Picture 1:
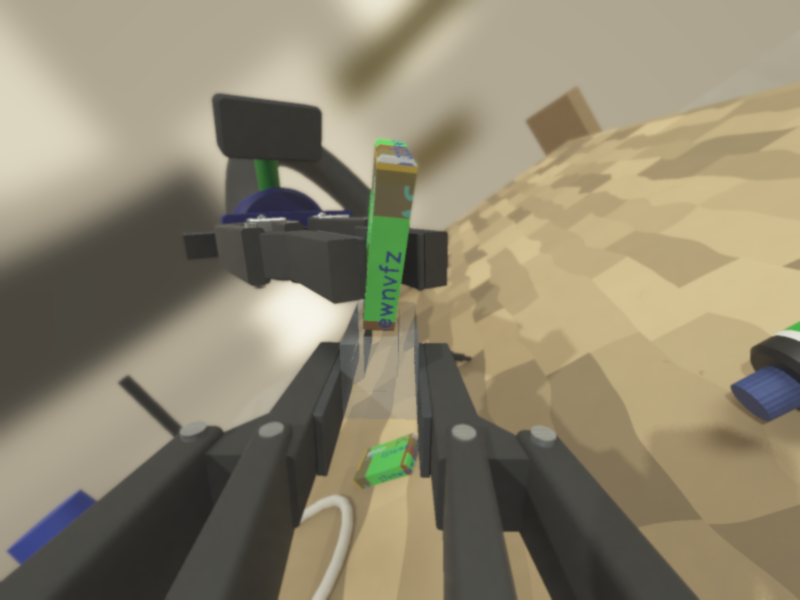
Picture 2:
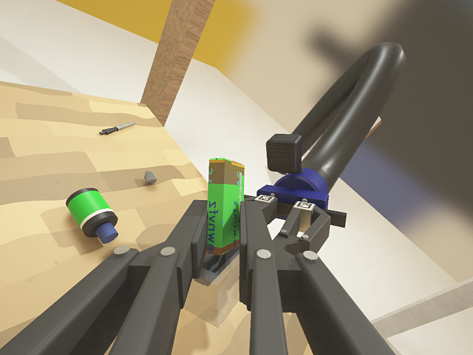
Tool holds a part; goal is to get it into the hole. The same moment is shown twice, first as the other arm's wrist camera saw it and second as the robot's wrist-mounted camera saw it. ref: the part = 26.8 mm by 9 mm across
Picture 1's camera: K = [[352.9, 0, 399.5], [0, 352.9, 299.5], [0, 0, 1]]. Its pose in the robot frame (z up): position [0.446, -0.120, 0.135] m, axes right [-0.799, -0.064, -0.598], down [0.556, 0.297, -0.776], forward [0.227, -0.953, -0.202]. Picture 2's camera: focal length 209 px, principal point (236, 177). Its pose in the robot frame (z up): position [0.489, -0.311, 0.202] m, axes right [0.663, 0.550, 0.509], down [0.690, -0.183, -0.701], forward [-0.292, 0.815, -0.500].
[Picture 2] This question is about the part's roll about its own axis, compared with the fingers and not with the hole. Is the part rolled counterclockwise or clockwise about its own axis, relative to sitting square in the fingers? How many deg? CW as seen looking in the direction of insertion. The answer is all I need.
clockwise, 23°
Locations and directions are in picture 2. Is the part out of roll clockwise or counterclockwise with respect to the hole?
counterclockwise
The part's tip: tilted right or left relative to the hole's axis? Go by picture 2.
left
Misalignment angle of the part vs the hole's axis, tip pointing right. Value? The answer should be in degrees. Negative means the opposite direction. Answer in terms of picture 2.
-2
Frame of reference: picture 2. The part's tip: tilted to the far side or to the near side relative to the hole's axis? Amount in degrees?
near side, 16°
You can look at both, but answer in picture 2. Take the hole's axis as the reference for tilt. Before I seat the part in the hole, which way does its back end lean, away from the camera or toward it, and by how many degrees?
Away from the camera, by 16 degrees.
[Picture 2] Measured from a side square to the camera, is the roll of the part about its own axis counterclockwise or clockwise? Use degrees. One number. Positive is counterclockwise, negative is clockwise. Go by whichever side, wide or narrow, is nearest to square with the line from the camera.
-26
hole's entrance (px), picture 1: (383, 319)
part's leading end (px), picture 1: (377, 306)
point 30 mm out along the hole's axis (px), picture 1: (382, 226)
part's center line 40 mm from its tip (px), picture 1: (390, 180)
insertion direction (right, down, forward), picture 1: [-0.01, 0.95, 0.30]
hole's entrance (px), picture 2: (222, 255)
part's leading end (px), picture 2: (225, 248)
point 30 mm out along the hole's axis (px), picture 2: (221, 204)
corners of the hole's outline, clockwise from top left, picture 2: (198, 266), (228, 241), (242, 246), (214, 273)
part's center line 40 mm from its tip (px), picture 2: (228, 175)
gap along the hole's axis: 4.7 mm
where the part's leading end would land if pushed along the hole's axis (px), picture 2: (225, 256)
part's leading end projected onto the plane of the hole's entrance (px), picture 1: (377, 320)
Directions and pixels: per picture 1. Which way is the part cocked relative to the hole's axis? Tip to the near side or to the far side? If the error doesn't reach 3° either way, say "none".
far side
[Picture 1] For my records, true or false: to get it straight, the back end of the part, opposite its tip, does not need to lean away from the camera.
False
